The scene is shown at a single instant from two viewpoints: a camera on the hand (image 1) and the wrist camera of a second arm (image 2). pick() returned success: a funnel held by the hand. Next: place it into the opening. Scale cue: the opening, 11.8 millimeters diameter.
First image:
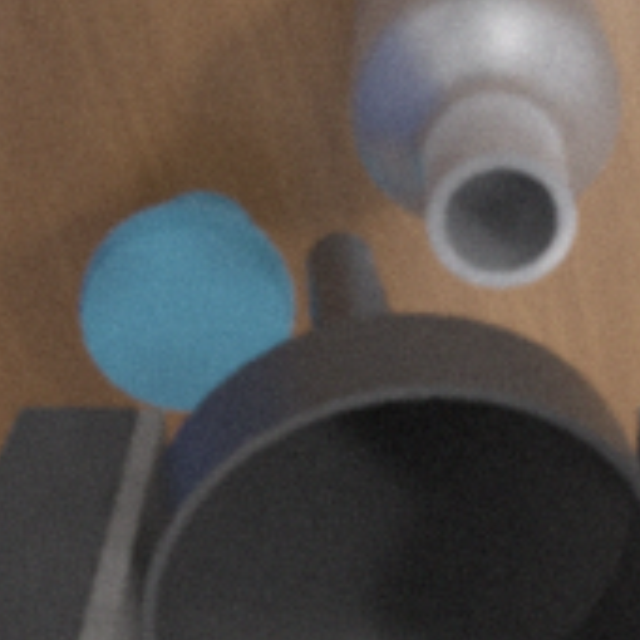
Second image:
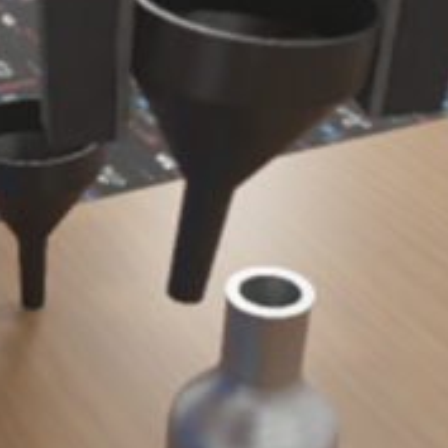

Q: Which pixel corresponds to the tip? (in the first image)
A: (339, 262)
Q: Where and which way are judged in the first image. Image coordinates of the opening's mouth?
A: (501, 221)
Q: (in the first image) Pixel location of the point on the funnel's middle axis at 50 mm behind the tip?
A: (403, 572)
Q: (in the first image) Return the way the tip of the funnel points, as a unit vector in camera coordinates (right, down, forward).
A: [-0.11, -0.43, 0.90]
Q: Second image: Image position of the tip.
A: (184, 294)
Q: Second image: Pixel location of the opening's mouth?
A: (269, 291)
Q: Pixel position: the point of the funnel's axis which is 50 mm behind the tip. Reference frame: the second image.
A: (246, 25)
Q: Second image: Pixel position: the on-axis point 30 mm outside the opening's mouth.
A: (289, 142)
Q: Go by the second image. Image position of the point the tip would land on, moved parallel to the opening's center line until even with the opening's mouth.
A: (183, 308)
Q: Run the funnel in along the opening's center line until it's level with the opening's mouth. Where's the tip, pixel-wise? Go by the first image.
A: (340, 248)
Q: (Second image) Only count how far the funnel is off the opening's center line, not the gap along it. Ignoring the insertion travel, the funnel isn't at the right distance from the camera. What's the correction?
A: Move it farther from the camera.
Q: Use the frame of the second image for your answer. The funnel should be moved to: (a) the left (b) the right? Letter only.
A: b
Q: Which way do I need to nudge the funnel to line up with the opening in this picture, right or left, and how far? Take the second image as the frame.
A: Right, 14.5 mm
